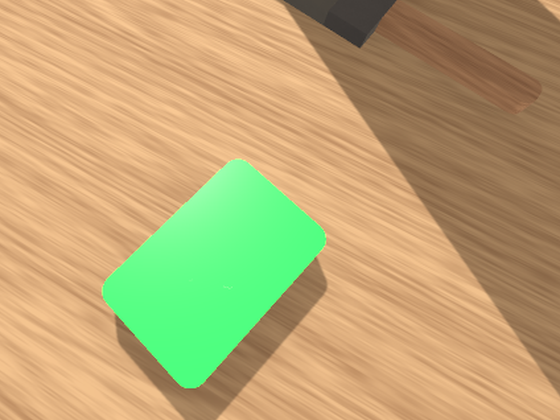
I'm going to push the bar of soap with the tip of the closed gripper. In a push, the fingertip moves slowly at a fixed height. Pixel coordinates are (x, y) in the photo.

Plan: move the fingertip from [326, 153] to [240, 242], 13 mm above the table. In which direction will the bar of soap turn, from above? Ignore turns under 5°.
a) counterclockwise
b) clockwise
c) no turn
c
